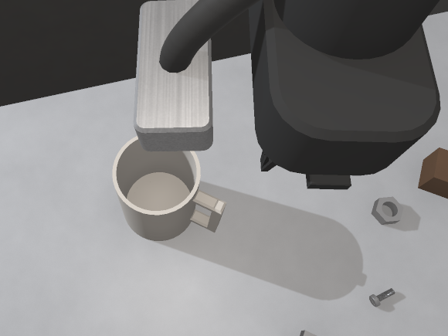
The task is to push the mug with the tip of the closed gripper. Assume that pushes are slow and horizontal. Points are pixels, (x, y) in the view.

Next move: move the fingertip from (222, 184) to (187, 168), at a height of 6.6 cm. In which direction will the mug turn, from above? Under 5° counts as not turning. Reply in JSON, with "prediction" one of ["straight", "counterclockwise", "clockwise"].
{"prediction": "counterclockwise"}
